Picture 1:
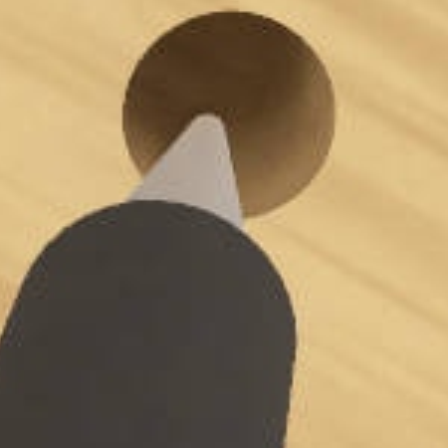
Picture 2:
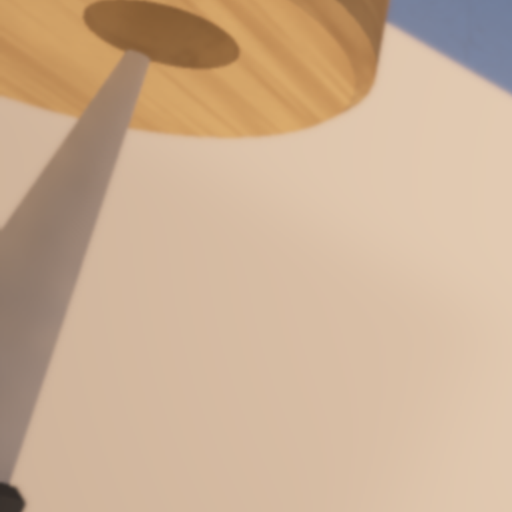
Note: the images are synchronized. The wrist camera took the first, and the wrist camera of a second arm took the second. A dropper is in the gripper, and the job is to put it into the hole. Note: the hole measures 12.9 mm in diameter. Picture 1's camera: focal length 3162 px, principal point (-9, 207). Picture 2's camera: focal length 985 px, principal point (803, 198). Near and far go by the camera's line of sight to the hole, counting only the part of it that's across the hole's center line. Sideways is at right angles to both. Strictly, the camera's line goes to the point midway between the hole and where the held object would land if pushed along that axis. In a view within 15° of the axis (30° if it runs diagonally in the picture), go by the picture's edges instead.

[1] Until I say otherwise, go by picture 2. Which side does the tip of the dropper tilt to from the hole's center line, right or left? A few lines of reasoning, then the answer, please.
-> Tip at (137, 56)
20 mm back along its center line: (39, 251)
If it were straight, that would be at (79, 260)
The difference has a component of 41.2 px left
At about 14.46 px/mm, that's 41.2 / 14.46 = 2.8 mm
Its back end leans asin(2.8 / 20) = 8° that way, so its tip points right
=> Right

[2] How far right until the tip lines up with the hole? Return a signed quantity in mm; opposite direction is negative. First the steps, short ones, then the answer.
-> Tip at (137, 56), hole at (163, 35)
Gap along the axis ≈ 2.9 mm
Pushed straight in, it lands at (145, 29)
Its miss has a component of 19.3 px left
Scale that way ≈ 12.68 px/mm
Offset = 19.3 / 12.68 = 1.5 mm
=> 1.5

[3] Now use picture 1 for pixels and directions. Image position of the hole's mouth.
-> (229, 116)

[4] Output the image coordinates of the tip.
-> (207, 131)

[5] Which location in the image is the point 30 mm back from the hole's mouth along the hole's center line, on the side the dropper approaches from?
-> (272, 225)

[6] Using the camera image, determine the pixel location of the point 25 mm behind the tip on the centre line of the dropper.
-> (176, 250)

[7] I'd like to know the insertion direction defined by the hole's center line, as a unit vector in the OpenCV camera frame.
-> [0.00, -0.21, 0.98]

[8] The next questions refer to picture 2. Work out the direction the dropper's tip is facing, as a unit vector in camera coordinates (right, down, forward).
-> [0.12, -0.89, 0.44]

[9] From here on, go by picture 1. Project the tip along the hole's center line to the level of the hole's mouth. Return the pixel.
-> (204, 121)

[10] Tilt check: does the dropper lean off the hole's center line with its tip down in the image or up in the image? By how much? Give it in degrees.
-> 3 degrees up

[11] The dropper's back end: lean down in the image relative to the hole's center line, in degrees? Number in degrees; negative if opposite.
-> 3
